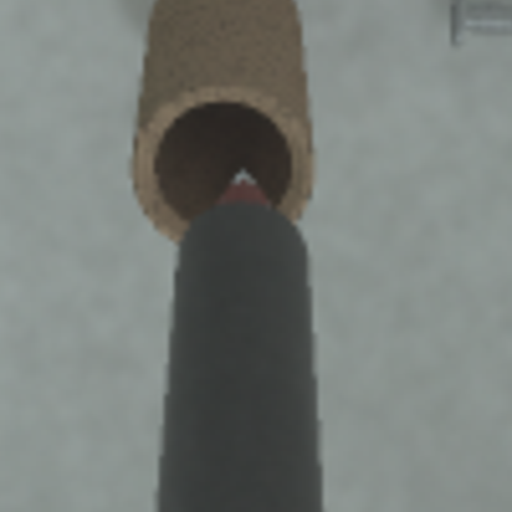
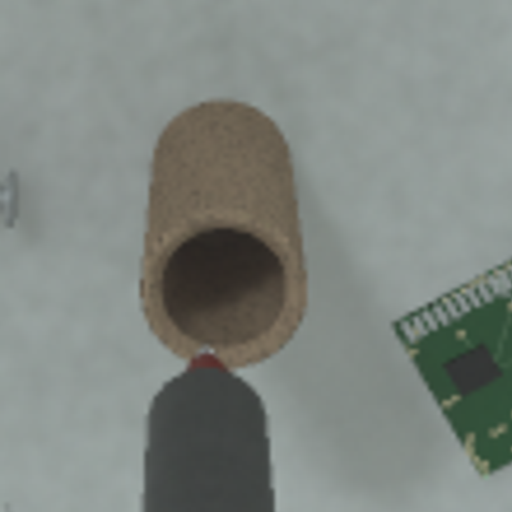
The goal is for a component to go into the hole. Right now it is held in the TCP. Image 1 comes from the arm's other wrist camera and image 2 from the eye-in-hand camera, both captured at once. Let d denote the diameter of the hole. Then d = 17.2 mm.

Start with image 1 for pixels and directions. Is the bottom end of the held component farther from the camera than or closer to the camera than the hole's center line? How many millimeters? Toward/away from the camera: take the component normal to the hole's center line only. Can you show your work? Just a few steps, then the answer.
Image 1: leading end at (243, 177), hole at (223, 171)
Image 2: leading end at (205, 351), hole at (224, 292)
Let g be the gap along the axis, d the offset away from image 1's camera, and s the offset to the right in image 1
s ≈ 2.5 mm
In image 1 it looks 0.7 mm out along the axis: 0.35 g + 0.94 d - 0.01 s = 0.7
In image 2 it looks 7.5 mm out along the axis: 0.35 g - 0.94 d - 0.02 s = 7.5
Solving: g = 11.8 mm, d = -3.6 mm
Final answer: 3.6 mm closer
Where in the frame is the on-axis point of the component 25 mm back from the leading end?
(242, 266)
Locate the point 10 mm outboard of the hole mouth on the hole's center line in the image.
(222, 201)
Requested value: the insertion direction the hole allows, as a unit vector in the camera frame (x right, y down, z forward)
[0.01, -0.22, 0.98]
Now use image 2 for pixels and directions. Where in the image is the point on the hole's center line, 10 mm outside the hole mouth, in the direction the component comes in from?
(224, 319)
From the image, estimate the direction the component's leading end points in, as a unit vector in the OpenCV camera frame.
[0.00, -0.19, 0.98]
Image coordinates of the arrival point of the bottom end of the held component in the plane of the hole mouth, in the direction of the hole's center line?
(205, 317)
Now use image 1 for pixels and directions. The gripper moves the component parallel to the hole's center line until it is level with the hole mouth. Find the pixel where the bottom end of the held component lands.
(243, 142)
